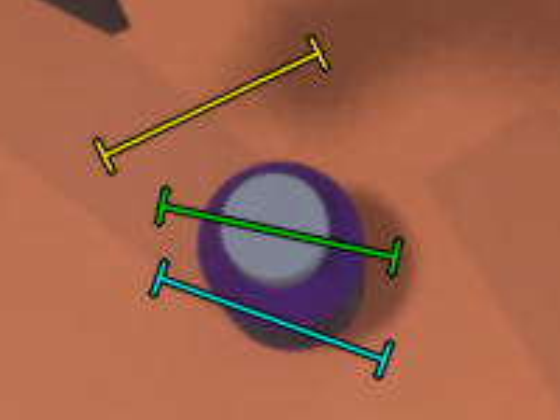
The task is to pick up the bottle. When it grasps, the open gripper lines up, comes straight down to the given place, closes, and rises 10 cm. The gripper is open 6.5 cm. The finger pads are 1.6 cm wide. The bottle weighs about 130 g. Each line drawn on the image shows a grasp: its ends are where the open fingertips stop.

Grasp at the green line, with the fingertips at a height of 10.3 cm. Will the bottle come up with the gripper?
Yes.
